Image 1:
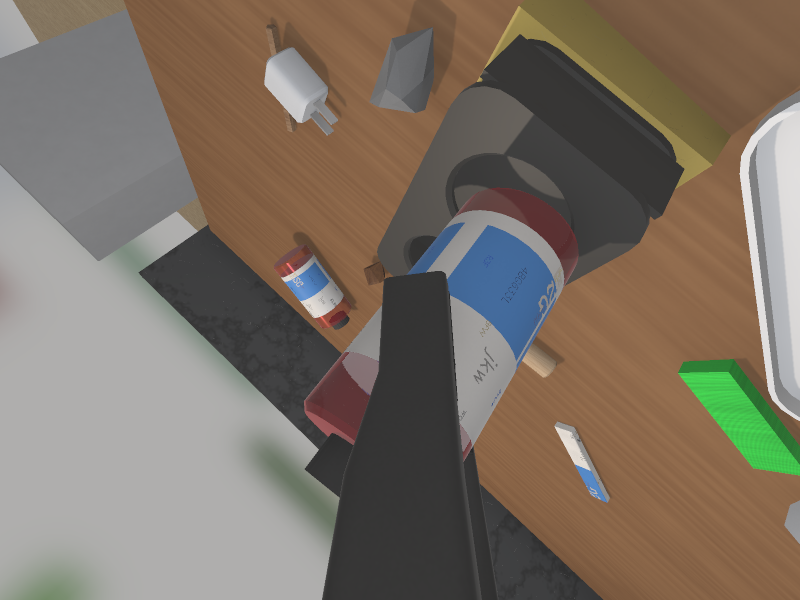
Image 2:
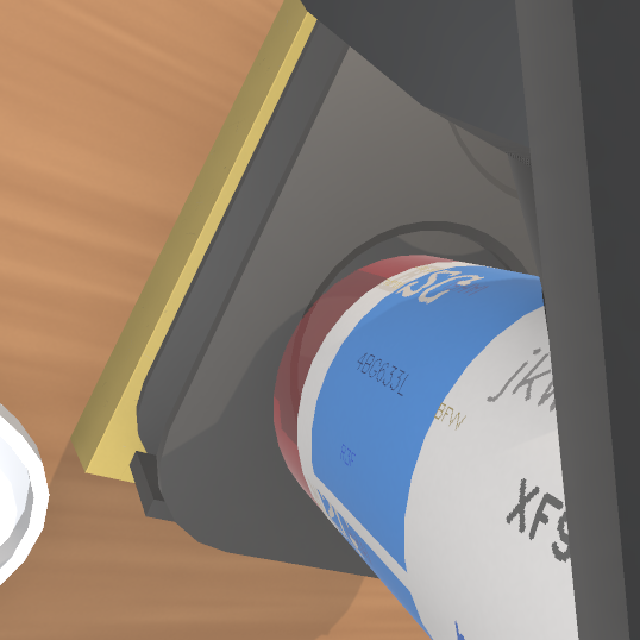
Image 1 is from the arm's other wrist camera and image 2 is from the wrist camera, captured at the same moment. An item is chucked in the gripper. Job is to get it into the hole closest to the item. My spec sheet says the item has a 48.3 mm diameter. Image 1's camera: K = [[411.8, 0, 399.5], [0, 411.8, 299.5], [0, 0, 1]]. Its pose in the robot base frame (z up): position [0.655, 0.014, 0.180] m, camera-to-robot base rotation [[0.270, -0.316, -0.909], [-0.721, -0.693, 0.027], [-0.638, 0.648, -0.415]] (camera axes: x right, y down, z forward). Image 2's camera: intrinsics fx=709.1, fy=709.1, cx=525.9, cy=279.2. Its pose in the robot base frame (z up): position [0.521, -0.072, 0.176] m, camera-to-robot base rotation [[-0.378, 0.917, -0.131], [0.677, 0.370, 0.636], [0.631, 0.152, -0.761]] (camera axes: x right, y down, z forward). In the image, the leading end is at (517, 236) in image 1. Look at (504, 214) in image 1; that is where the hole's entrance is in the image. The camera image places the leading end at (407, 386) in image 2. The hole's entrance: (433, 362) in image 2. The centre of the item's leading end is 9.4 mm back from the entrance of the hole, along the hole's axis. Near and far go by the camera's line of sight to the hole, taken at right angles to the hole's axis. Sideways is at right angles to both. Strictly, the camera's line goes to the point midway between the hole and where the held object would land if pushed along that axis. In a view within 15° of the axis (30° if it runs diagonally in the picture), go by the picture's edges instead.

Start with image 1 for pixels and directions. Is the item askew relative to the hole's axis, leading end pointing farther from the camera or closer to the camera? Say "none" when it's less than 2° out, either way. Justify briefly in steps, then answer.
If it were straight, the item would be seen about 49° from end-on
It's seen about 49° from end-on
Its tail end leans 49 - 49 = 0°
Final answer: none
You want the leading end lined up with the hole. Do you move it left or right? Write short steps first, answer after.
Leading end at (517, 236), hole at (504, 214)
Gap along the axis ≈ 9.4 mm
Pushed straight in, it lands at (528, 221)
Its miss has a component of 23.0 px right
Scale that way ≈ 2.49 px/mm
Offset = 23.0 / 2.49 = 9.2 mm
Final answer: left
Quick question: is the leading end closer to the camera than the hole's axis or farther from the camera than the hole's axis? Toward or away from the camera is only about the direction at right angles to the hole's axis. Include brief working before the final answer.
Image 1: leading end at (517, 236), hole at (504, 214)
Image 2: leading end at (407, 386), hole at (433, 362)
Let g be the gap along the axis, d the offset away from image 1's camera, and s the offset to the right in image 1
s ≈ 9.3 mm
In image 1 it looks 4.0 mm out along the axis: 0.74 g + 0.67 d - 0.02 s = 4.0
In image 2 it looks 5.8 mm across the axis (down is positive): -0.98 d + 0.19 s = 5.8
Solving: g = 9.4 mm, d = -4.1 mm
Final answer: closer
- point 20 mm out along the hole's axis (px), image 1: (481, 246)
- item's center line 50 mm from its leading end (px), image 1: (451, 332)
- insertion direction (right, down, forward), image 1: [0.57, -0.71, 0.42]
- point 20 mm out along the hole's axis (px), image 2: (485, 386)
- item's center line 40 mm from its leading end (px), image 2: (533, 457)
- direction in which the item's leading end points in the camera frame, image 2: [-0.56, -0.12, 0.82]
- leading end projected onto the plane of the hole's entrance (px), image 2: (386, 375)
